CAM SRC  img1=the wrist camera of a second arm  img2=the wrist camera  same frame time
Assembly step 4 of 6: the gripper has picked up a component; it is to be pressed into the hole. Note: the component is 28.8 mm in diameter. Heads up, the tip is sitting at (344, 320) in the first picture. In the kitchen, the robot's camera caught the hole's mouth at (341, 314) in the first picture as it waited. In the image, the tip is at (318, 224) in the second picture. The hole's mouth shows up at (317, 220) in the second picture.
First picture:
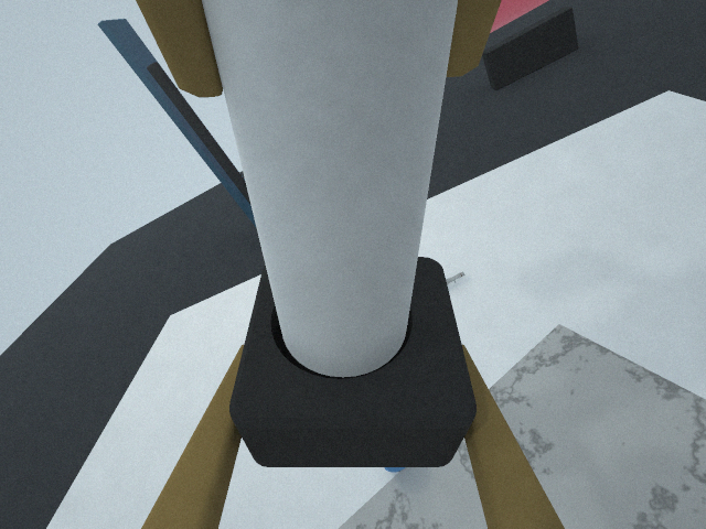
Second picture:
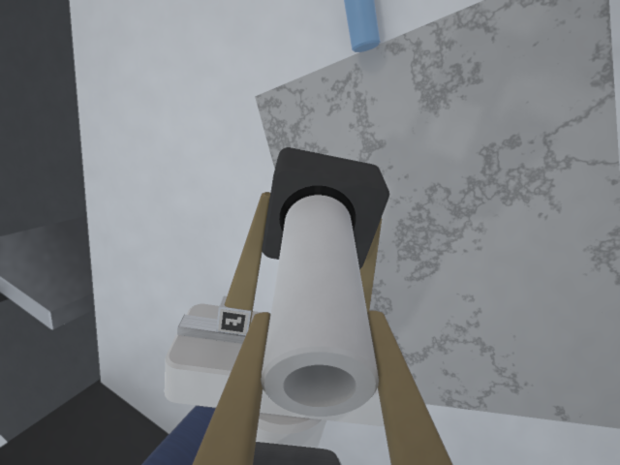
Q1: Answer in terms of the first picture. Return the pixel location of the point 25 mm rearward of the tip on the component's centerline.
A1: (341, 237)
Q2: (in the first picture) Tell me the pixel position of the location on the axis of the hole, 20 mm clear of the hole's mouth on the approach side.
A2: (339, 251)
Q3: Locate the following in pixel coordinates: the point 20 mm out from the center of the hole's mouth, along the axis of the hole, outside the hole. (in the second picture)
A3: (318, 247)
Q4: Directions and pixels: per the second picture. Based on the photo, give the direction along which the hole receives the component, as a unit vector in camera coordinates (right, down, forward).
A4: [0.01, -0.55, 0.83]
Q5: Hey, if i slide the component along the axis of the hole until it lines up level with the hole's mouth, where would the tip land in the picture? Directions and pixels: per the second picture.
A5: (318, 224)
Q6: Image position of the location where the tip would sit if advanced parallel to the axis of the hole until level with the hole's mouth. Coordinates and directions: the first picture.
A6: (344, 321)
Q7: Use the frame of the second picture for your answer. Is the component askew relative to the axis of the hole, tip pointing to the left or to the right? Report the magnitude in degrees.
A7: 0.4° right
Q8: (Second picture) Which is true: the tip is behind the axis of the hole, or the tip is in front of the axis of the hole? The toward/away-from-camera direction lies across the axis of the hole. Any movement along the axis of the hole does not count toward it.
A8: Behind
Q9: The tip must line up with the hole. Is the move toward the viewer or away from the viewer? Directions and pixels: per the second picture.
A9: Toward
